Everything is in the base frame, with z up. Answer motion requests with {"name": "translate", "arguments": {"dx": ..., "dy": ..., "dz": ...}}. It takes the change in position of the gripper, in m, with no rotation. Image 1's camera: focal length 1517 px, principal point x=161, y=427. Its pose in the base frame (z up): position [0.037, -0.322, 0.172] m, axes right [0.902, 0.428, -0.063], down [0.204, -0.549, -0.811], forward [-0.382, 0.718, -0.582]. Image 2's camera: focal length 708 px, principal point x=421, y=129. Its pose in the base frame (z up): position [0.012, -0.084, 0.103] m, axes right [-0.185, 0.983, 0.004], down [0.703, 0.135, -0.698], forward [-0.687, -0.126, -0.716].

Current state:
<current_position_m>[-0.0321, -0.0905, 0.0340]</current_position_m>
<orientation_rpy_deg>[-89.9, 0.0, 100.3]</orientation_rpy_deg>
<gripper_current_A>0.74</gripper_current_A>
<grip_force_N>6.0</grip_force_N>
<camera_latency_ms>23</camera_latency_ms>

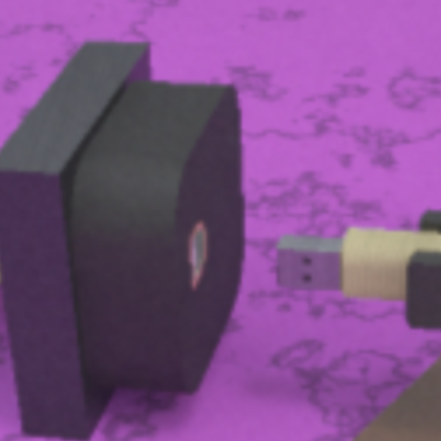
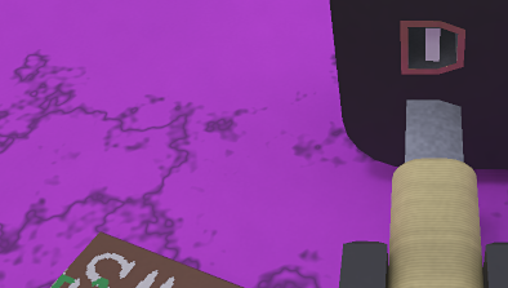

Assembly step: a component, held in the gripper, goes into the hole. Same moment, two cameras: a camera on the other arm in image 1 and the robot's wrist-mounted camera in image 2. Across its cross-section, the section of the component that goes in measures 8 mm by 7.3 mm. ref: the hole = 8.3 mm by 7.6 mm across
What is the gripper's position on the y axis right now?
-0.0905 m
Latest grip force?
6.0 N
